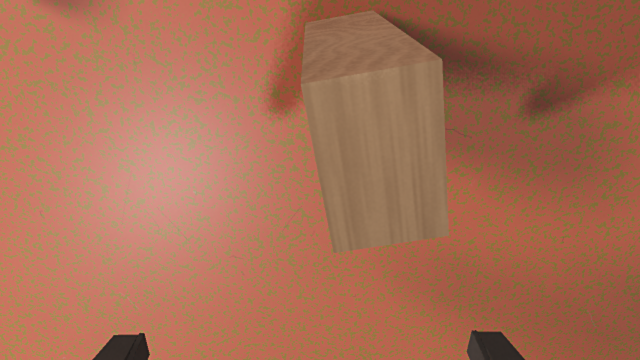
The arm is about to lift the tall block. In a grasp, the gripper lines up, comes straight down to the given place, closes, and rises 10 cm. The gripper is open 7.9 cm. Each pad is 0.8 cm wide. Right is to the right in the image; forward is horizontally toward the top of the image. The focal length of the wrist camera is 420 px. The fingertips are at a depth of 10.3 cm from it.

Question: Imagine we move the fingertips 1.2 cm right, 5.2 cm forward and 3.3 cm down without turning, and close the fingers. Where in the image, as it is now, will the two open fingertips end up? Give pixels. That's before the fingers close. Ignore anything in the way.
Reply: (199, 94) and (502, 96)

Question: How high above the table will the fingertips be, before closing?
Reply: 4.2 cm

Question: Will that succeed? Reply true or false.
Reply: true
